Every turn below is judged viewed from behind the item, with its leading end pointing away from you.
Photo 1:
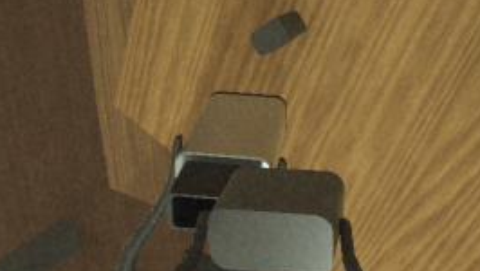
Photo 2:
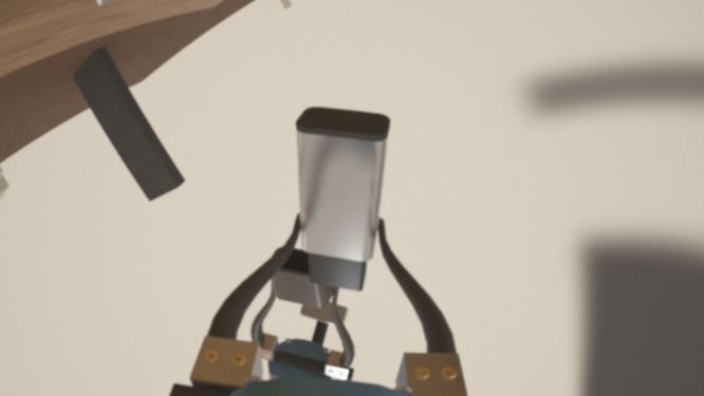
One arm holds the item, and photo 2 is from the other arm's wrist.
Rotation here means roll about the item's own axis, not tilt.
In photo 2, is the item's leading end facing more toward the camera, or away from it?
Toward
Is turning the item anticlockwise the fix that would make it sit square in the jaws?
No
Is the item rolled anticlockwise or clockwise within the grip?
Anticlockwise
